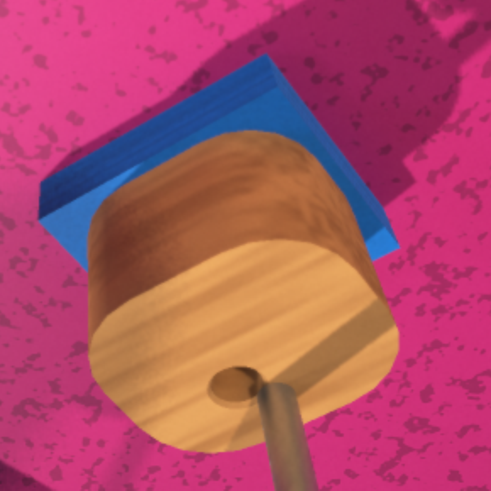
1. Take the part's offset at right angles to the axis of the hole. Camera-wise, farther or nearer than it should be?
Farther
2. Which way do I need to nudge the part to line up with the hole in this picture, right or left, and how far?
Left, 4 mm
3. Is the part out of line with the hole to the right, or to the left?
right
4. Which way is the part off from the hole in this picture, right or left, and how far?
Right, 4 mm
